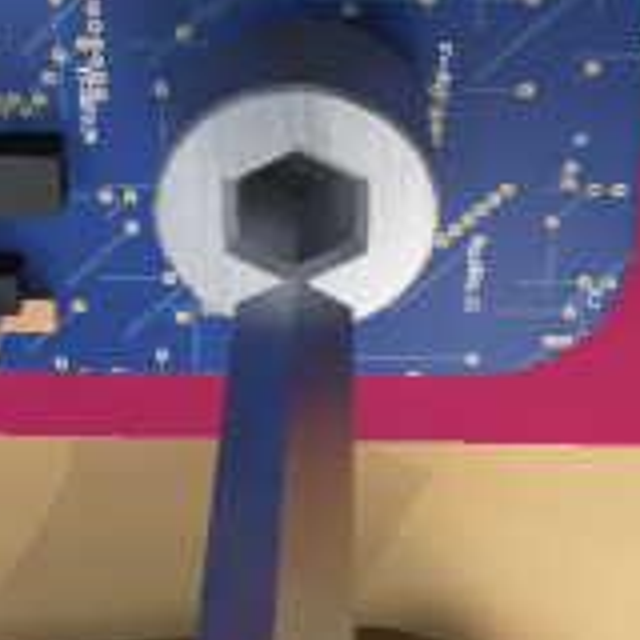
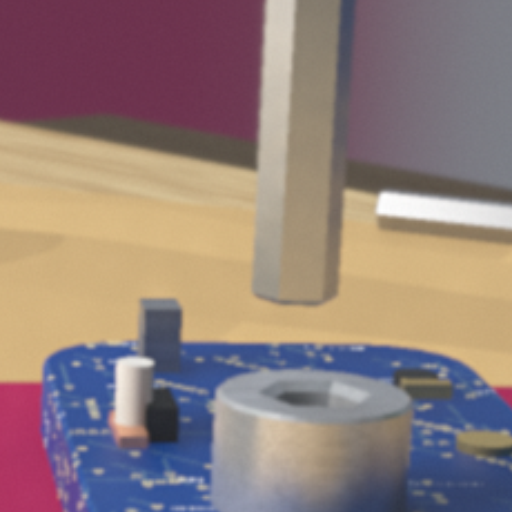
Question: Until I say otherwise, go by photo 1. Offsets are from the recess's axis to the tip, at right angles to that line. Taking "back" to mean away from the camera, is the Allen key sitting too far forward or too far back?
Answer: too far back

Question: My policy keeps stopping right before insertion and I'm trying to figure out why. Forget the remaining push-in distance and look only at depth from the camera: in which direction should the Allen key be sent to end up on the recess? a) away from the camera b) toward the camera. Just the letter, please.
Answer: b
